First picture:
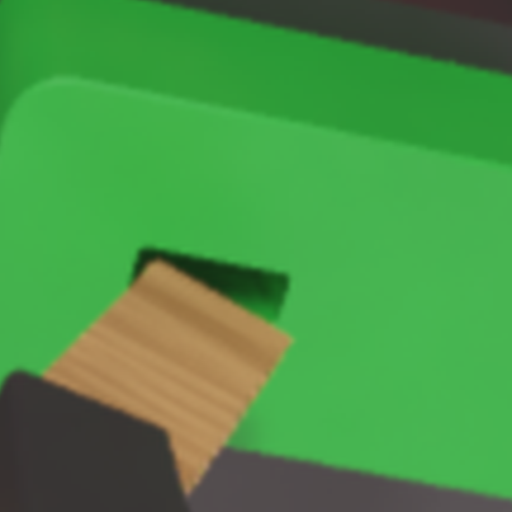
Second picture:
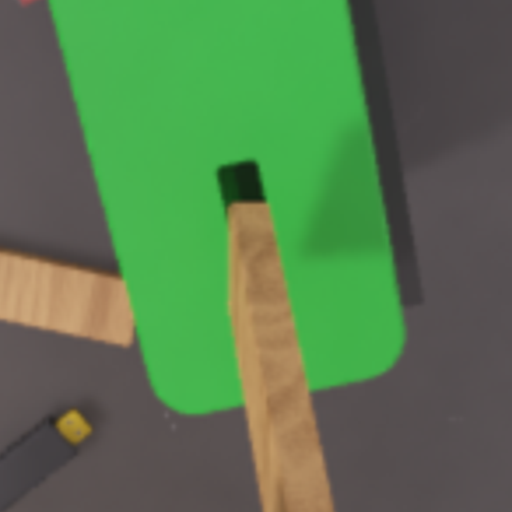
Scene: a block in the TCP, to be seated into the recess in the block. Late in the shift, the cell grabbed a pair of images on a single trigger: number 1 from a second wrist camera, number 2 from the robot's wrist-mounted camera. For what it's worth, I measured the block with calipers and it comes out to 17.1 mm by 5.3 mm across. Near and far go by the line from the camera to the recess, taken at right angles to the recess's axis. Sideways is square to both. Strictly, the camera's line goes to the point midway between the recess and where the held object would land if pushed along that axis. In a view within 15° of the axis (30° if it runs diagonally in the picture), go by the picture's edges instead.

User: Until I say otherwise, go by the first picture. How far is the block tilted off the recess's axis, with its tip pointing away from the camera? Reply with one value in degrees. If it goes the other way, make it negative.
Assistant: 11

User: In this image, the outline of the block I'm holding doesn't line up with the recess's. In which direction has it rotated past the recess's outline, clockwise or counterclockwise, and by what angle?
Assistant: Clockwise, 12°.

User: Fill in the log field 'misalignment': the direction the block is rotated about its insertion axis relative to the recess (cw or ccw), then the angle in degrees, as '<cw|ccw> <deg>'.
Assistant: cw 12

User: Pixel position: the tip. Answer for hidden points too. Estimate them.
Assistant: (214, 316)

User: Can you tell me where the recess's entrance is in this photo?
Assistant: (208, 285)

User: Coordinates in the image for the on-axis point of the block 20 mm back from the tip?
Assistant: (165, 375)

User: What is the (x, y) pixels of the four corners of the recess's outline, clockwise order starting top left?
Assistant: (139, 244), (292, 274), (277, 324), (125, 295)

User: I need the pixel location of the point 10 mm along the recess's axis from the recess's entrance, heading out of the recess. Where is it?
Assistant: (220, 316)

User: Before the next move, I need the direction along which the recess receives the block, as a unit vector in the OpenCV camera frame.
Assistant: [0.00, -0.47, 0.88]

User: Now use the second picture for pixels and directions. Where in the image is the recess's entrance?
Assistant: (249, 224)

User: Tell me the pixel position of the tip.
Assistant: (247, 254)

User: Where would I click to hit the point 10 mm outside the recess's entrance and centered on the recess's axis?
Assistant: (249, 241)

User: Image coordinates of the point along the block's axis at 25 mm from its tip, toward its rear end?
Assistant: (269, 369)

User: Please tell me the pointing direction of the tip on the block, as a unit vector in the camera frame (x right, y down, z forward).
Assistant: [-0.11, -0.75, 0.65]

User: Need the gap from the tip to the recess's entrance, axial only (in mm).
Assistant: 12.0

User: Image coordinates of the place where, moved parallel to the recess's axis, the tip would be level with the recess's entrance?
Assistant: (247, 232)

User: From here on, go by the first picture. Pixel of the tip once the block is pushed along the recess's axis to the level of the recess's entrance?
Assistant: (200, 279)

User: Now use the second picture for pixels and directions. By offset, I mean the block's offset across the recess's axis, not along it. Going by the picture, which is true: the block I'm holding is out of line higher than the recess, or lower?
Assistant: lower

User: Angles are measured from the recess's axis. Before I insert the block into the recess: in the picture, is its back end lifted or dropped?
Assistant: Dropped

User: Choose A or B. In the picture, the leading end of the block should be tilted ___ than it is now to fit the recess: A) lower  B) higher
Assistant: A
